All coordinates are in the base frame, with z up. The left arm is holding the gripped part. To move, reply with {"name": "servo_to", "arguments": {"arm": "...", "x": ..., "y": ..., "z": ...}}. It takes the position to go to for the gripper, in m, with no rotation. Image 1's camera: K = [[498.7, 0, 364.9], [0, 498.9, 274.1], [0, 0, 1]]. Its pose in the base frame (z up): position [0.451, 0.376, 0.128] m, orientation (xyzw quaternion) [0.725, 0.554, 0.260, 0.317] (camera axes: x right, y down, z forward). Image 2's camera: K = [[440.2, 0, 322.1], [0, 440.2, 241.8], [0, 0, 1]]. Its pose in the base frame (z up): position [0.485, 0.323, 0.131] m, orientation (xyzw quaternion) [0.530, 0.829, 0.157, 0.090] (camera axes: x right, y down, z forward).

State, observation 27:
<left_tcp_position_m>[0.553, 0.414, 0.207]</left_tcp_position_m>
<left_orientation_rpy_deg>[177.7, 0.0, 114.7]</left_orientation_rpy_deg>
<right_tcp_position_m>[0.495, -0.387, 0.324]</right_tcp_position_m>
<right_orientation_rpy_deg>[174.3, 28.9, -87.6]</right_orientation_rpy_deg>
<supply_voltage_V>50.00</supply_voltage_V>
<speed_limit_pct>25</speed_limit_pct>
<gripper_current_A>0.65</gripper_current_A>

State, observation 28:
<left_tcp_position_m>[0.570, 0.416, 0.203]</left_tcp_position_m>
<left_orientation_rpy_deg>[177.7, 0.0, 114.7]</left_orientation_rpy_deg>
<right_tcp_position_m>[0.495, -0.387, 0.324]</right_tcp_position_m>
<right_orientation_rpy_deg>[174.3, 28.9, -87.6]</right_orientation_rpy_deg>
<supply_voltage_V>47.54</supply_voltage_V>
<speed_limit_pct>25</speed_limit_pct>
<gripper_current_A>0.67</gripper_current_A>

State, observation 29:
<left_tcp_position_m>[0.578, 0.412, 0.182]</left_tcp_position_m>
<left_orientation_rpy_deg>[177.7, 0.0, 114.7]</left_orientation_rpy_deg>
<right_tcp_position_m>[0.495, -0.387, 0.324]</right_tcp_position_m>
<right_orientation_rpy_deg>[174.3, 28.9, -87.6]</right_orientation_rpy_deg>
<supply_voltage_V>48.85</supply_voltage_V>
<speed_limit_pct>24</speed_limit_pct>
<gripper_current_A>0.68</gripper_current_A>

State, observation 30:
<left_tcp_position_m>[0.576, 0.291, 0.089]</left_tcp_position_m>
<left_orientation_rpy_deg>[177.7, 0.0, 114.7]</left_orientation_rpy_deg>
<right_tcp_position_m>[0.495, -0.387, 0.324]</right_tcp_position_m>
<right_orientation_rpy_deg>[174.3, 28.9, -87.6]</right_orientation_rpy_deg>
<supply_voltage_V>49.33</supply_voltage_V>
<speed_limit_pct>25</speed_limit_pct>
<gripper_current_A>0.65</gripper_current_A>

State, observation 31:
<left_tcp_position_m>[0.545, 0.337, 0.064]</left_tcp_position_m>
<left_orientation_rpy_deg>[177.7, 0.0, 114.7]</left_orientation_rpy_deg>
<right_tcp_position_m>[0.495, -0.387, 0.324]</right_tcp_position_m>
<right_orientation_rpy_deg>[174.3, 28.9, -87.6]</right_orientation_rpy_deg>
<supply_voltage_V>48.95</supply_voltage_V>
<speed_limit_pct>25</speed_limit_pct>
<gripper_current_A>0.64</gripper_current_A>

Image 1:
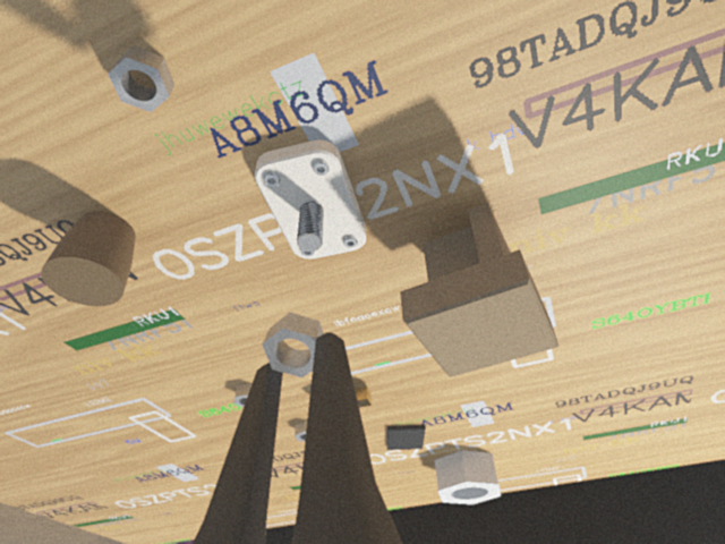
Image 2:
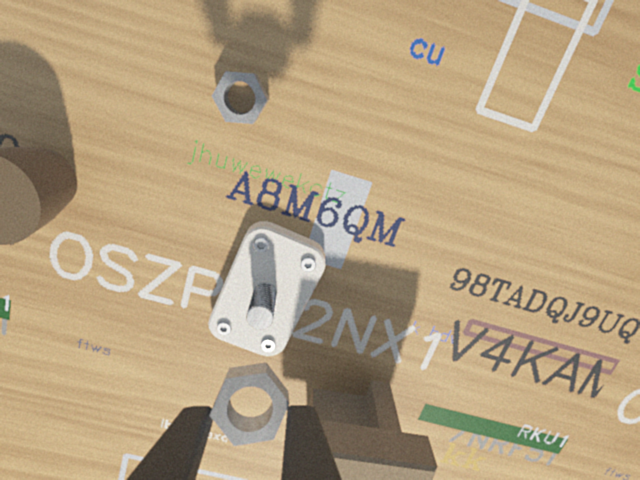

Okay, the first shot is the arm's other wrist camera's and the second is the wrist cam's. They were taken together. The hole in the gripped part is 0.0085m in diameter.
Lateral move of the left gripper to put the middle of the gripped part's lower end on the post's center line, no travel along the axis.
{"name": "servo_to", "arguments": {"arm": "left", "x": 0.550, "y": 0.336, "z": 0.064}}
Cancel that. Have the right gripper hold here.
{"name": "servo_to", "arguments": {"arm": "right", "x": 0.495, "y": -0.387, "z": 0.324}}
